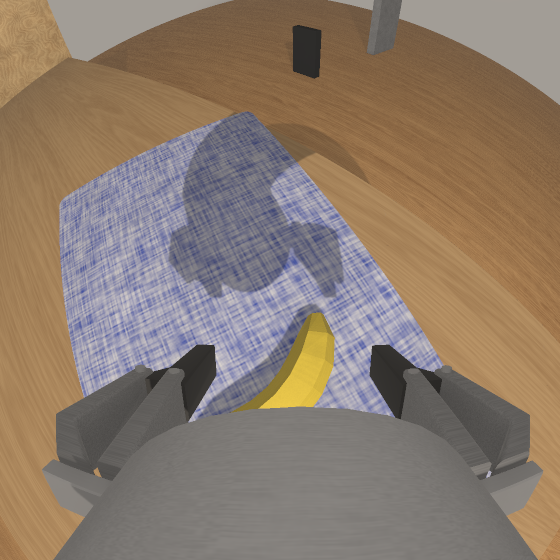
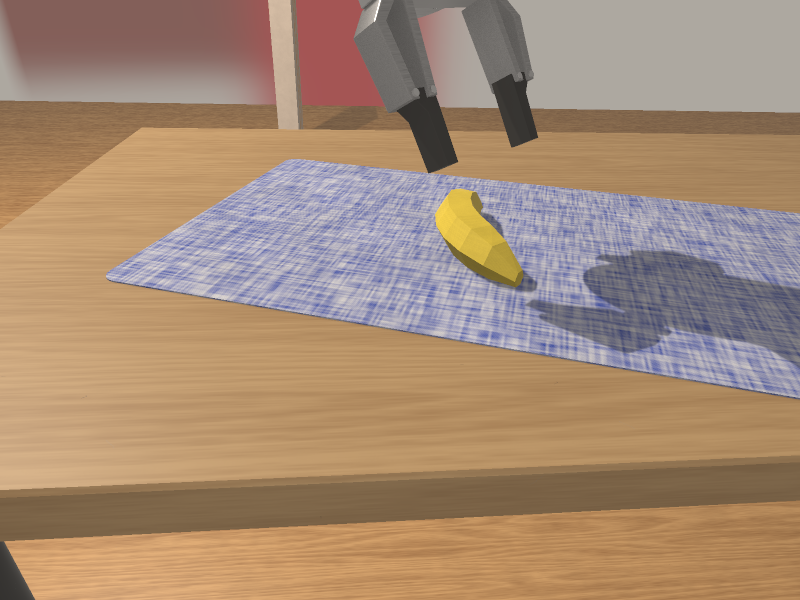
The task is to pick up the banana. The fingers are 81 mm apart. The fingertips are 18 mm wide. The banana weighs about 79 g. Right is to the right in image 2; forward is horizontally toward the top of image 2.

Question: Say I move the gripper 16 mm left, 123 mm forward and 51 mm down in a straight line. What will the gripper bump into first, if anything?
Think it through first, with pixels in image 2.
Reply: Path of the gripper's tip: (487, 154) to (443, 172)
Height above the table: 73 mm to 22 mm
Nothing is in the way.
Answer: Nothing
